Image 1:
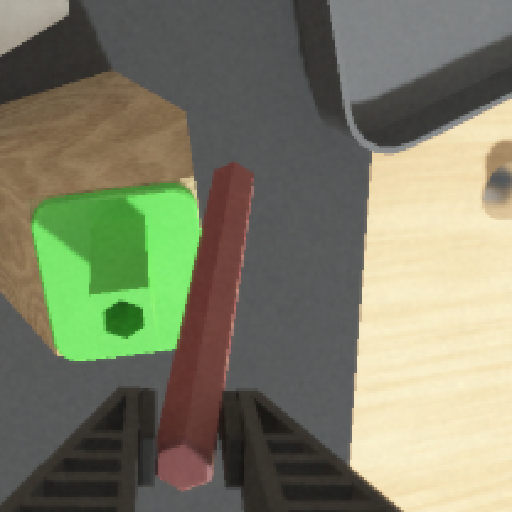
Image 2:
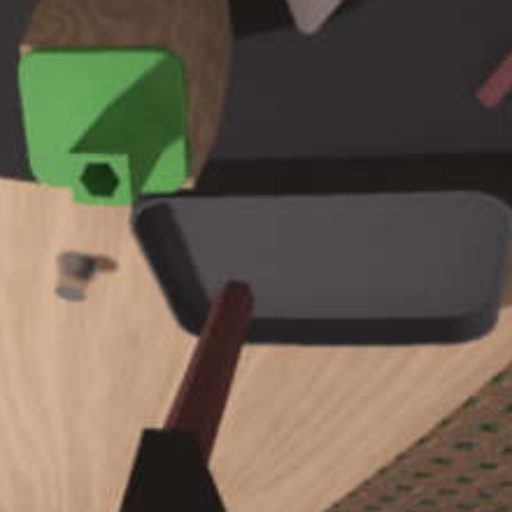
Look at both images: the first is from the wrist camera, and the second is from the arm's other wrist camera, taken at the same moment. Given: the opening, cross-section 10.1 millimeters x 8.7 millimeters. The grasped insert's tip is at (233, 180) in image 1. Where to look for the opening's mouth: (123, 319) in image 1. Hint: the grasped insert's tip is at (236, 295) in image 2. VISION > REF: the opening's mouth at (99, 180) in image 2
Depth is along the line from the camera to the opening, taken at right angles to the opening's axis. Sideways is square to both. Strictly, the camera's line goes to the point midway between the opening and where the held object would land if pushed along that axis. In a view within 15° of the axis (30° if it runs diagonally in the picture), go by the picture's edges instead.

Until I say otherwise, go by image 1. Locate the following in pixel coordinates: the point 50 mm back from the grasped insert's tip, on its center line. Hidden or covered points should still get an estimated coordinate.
(209, 316)
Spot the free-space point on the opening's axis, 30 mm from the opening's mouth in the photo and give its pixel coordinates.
(124, 405)
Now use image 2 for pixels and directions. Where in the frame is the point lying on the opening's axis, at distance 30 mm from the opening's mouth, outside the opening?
(55, 243)
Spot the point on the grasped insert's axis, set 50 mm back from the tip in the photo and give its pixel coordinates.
(198, 406)
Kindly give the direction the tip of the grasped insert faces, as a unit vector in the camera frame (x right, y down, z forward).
[0.22, -0.19, 0.96]
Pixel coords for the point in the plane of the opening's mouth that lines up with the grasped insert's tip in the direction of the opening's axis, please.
(238, 287)
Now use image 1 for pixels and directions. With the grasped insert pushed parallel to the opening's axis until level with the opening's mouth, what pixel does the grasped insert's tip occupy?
(232, 173)
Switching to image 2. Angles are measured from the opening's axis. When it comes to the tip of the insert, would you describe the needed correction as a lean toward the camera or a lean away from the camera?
Toward
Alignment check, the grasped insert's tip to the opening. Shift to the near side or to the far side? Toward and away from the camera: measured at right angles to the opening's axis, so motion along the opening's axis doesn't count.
near side
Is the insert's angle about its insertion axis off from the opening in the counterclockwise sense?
No.
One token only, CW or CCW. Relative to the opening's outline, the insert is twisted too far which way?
CW
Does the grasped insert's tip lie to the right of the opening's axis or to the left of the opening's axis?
right
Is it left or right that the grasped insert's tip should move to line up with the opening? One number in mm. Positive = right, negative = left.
-40
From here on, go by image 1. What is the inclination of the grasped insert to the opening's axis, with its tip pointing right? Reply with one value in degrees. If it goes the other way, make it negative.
+10
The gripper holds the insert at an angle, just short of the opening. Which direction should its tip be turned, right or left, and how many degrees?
Left, 10 degrees
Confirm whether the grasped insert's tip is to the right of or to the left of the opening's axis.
right
